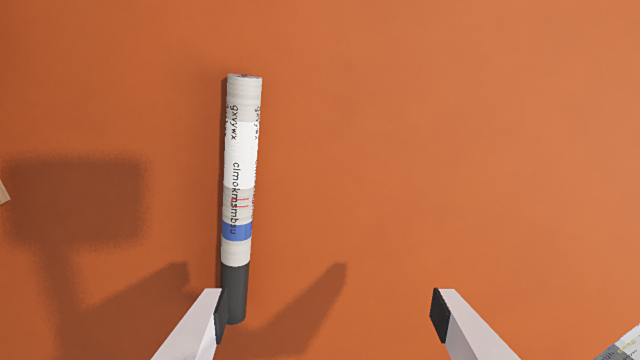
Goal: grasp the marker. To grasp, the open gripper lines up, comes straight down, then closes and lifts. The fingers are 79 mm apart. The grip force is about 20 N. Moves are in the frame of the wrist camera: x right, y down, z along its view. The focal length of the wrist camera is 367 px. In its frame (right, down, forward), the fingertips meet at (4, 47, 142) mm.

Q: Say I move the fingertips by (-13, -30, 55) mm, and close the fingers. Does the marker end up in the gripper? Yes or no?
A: No

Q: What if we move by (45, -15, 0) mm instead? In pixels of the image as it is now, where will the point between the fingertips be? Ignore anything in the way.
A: (447, 263)

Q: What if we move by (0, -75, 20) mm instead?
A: (329, 116)
